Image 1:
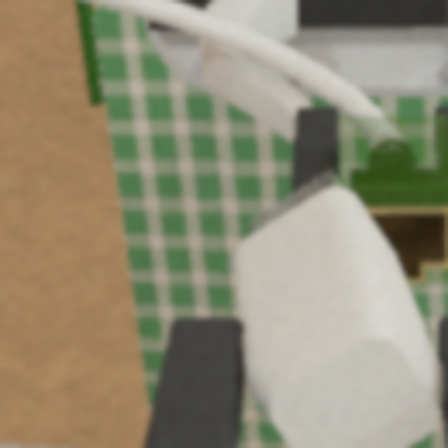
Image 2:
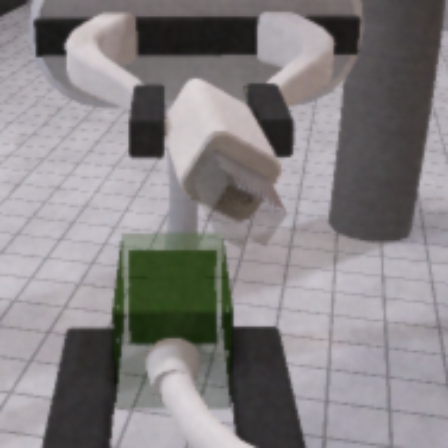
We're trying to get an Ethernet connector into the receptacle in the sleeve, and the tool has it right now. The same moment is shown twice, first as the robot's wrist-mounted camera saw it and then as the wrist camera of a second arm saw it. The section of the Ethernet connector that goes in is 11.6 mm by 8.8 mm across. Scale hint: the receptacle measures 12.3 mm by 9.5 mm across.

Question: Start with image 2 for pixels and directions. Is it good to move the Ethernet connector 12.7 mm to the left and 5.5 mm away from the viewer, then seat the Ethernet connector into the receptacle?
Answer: No. Tilt the Ethernet connector's back end 6° to the right and 5° away from the viewer, pivoting on its tip. Roll it 31° clockwise, as seen from its back end. Then make that move, and slide it straight in.
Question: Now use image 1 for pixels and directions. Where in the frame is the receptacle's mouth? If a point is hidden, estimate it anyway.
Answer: (399, 238)
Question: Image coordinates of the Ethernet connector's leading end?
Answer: (304, 215)
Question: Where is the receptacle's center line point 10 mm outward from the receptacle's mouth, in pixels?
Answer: (403, 273)
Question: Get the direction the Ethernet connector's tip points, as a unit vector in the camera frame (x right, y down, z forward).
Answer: [-0.10, -0.40, 0.91]
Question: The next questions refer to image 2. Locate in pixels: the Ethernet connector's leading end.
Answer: (247, 216)
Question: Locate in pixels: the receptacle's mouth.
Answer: (172, 275)
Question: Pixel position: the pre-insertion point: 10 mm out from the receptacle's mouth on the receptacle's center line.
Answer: (172, 249)
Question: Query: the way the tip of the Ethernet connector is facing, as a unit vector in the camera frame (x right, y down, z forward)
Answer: [0.11, 0.51, -0.85]
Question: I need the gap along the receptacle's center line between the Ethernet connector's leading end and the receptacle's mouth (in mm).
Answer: 7.7 mm
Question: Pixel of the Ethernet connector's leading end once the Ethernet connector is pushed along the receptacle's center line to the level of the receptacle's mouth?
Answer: (251, 234)
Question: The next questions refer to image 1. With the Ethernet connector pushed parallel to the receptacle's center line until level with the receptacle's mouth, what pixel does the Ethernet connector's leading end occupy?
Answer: (305, 190)
